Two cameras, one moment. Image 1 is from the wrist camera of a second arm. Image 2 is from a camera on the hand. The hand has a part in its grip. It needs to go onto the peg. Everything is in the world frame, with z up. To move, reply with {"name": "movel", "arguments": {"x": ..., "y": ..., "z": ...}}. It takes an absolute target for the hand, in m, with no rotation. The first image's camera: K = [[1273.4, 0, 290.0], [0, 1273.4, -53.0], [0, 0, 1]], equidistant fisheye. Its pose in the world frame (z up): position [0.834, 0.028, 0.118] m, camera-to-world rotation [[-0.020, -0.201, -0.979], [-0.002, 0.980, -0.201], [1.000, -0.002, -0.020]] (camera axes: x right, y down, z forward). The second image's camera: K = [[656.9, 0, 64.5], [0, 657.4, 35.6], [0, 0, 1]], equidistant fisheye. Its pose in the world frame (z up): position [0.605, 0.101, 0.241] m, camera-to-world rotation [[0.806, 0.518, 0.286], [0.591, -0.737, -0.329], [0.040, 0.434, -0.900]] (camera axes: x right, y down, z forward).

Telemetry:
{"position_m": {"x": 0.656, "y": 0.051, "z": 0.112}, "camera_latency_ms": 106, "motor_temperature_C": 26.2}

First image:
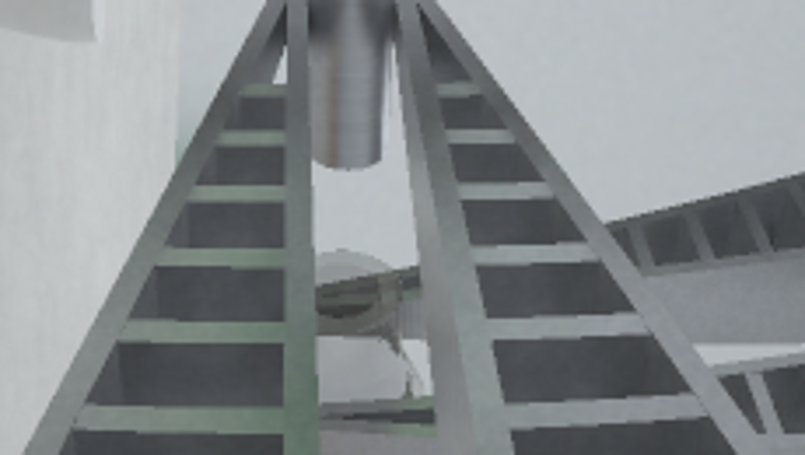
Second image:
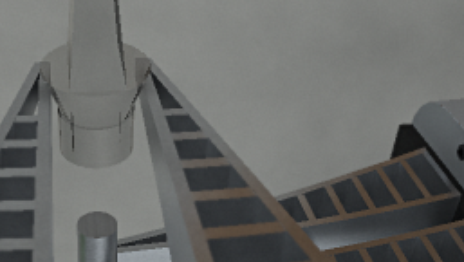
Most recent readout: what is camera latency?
106 ms
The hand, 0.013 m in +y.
{"name": "movel", "arguments": {"x": 0.656, "y": 0.064, "z": 0.112}}
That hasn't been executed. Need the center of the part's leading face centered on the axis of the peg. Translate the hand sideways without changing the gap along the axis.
{"name": "movel", "arguments": {"x": 0.656, "y": 0.051, "z": 0.112}}
